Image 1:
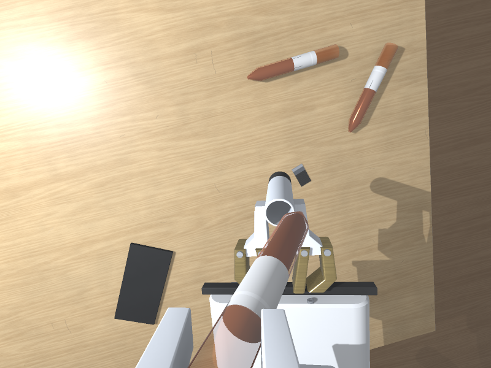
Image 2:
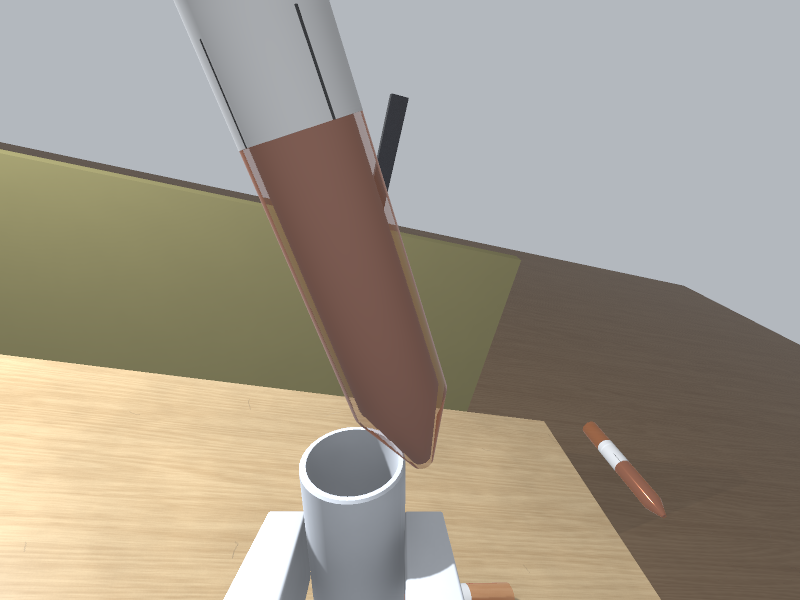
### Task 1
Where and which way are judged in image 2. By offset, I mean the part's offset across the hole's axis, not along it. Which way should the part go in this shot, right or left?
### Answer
It should go left.
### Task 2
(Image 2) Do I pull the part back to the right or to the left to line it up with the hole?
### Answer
left
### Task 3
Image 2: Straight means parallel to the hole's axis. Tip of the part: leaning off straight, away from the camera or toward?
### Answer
Away
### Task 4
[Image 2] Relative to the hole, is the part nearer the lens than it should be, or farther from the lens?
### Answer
Nearer
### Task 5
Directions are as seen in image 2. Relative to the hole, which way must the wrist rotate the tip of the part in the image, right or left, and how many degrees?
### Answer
Left, 16.7 degrees
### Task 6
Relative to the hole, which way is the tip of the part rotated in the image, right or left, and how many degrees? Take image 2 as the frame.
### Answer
Right, 16.7 degrees
